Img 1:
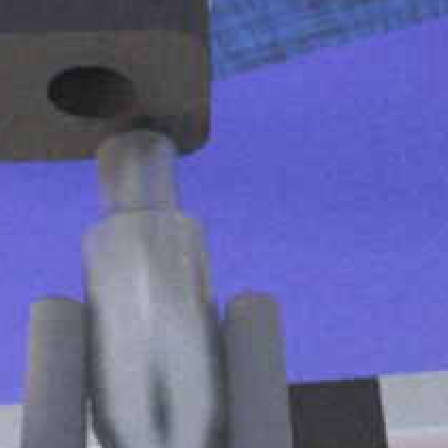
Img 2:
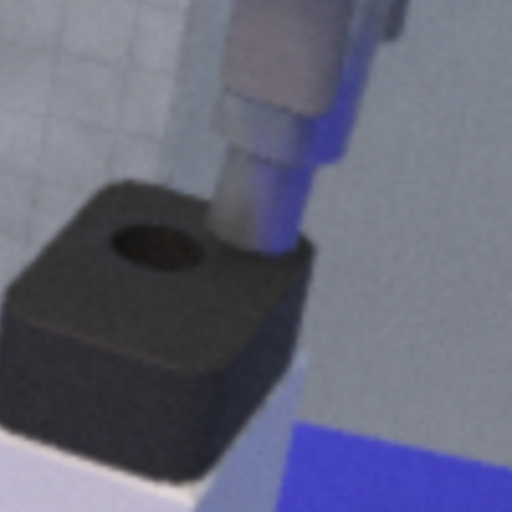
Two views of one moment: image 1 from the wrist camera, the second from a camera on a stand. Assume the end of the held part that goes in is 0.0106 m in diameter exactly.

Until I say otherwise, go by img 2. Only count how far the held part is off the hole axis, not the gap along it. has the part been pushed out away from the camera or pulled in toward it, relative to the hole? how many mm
pushed out away from the camera, 2.4 mm

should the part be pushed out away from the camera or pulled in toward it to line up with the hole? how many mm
pulled in toward the camera, 2.4 mm

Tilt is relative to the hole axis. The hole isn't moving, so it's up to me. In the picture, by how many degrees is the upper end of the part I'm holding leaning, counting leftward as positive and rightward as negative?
-3.9°

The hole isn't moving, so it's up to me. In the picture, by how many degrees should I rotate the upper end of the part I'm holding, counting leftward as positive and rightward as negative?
3.9°

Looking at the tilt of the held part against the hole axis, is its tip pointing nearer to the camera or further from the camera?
nearer

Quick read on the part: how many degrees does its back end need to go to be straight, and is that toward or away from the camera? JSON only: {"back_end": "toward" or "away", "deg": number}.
{"back_end": "toward", "deg": 3.8}
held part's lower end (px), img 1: (135, 141)
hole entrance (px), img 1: (91, 93)
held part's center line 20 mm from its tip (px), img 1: (148, 282)
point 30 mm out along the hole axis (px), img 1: (82, 322)
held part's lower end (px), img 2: (247, 243)
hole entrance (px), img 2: (157, 247)
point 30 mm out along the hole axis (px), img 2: (201, 12)
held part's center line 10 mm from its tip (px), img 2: (269, 165)
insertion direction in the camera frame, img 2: [-0.09, 0.84, 0.54]
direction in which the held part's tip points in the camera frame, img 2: [-0.17, 0.86, 0.49]
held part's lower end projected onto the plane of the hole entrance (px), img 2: (245, 254)
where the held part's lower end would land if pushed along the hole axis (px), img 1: (135, 132)

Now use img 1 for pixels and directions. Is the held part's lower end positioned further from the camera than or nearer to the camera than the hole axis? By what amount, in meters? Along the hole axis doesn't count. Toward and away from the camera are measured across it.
0.0085 m further

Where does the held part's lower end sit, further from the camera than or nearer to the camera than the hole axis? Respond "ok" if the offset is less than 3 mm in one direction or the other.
further
